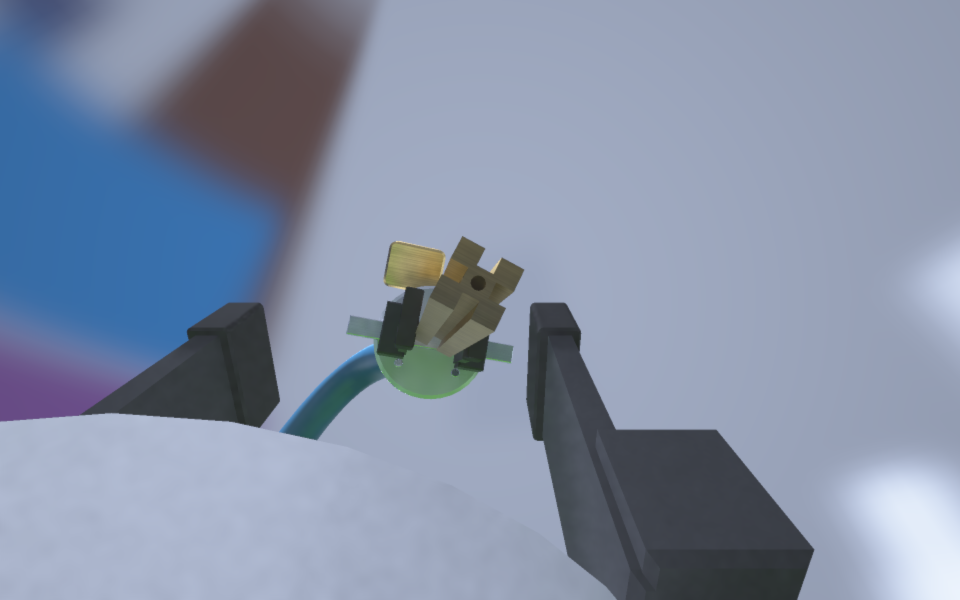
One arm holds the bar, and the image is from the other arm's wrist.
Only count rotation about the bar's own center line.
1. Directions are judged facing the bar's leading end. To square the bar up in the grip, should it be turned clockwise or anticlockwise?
anticlockwise
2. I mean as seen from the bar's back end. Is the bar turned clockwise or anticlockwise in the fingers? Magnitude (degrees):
anticlockwise, 17.0°
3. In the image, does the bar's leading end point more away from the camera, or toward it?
toward
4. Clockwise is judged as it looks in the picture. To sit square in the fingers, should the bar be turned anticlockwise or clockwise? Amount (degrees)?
anticlockwise, 17.0°
